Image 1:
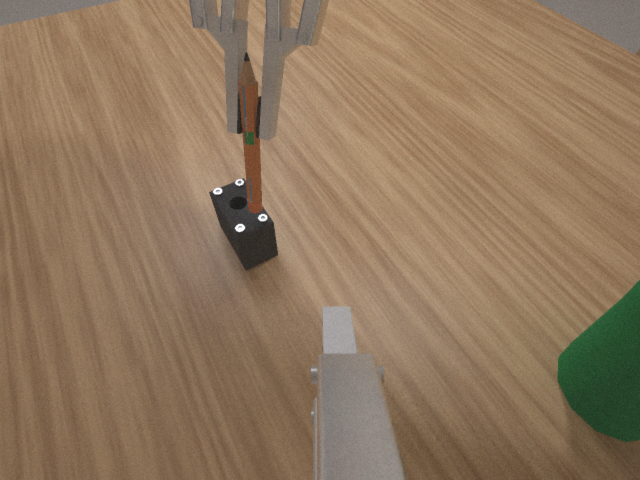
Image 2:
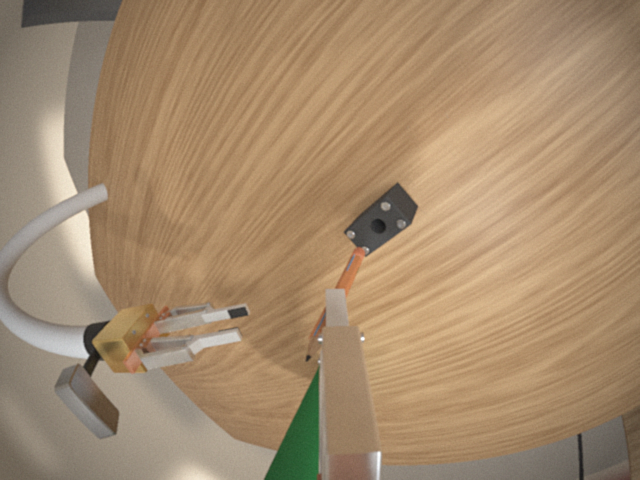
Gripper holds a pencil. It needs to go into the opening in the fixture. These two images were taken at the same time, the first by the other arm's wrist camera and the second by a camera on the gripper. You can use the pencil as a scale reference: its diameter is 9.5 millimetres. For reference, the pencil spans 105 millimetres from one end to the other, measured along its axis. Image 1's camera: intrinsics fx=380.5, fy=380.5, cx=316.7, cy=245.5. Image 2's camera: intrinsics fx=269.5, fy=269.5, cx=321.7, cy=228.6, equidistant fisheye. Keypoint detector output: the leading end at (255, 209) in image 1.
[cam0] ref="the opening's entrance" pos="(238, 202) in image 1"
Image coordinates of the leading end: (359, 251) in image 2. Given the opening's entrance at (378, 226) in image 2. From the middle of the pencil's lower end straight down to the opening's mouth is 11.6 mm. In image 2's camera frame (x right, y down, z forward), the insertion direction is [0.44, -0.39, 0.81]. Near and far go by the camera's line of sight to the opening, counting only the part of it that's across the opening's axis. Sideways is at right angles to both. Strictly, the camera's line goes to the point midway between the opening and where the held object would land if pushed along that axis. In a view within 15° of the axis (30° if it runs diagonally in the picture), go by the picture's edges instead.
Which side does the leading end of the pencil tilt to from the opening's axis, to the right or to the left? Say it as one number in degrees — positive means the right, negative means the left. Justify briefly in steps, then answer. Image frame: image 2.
Leading end at (359, 251)
50 mm back along its center line: (340, 292)
If it were straight, that would be at (333, 288)
The difference has a component of 8.5 px to the right
At about 1.57 px/mm, that's 8.5 / 1.57 = 5.4 mm
Its rear end leans asin(5.4 / 50) = 6° that way, so its leading end points to the left
Answer: -6
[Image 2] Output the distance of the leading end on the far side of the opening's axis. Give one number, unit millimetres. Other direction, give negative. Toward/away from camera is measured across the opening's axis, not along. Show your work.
Image 2: leading end at (359, 251), opening at (378, 226)
Image 1: leading end at (255, 209), opening at (238, 202)
Let g be the gap along the axis, d the offset away from image 2's camera, and s the offset to the right in image 2
s ≈ -0.5 mm
In image 2 it looks 24.7 mm out along the axis: 0.46 g + 0.89 d = 24.7
In image 1 it looks -6.6 mm out along the axis: 0.67 g - 0.65 d + 0.37 s = -6.6
Solving: g = 11.6 mm, d = 21.8 mm
Answer: 21.8
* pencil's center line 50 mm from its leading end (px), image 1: (251, 149)
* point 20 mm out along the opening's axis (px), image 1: (233, 183)
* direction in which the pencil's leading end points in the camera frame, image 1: [-0.09, 0.62, 0.78]
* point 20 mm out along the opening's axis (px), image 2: (370, 237)
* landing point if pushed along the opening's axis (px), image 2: (364, 245)
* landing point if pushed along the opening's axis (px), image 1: (257, 219)
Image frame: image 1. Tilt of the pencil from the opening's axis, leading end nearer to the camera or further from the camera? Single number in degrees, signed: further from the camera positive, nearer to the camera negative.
-3
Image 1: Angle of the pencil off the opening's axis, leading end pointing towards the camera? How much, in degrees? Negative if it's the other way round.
3
